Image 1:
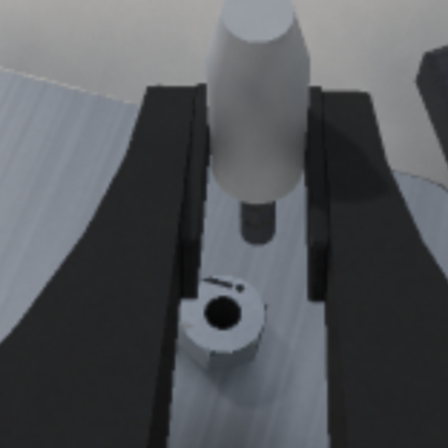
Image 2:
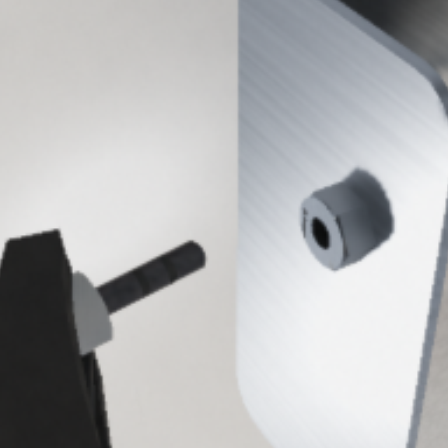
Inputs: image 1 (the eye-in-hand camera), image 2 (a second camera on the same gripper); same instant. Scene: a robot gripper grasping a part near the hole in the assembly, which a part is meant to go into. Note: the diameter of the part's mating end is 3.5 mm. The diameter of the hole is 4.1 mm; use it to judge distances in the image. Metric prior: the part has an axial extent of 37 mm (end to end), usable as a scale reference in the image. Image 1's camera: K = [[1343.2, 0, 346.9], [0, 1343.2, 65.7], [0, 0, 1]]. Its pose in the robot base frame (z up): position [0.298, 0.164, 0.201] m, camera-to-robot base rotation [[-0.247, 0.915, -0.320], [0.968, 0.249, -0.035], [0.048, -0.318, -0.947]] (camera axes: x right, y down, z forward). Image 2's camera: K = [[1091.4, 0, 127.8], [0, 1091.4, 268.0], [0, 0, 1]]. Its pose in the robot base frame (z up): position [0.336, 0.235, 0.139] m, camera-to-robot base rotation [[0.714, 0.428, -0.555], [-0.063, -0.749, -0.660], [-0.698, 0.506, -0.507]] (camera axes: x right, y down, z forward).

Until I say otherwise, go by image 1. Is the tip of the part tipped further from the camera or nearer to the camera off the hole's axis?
Further

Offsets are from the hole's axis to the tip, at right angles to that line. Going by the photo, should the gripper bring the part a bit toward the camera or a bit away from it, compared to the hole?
A bit toward the camera, 1.6 mm.

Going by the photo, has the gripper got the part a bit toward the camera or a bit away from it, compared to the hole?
A bit away from the camera, 1.6 mm.

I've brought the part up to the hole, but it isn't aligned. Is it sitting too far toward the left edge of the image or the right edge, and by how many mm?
The right edge, 2.5 mm

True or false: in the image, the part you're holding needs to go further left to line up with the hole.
True
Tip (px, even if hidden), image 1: [257, 232]
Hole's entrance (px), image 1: [222, 313]
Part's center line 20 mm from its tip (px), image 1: [257, 128]
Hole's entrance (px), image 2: [320, 233]
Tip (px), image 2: [200, 252]
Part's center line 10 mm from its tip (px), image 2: [124, 290]
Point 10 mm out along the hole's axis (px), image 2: [247, 262]
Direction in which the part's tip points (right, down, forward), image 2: [0.85, -0.42, 0.31]
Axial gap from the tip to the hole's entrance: 15.0 mm
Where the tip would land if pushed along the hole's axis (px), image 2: [312, 209]
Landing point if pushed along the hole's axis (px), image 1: [247, 302]
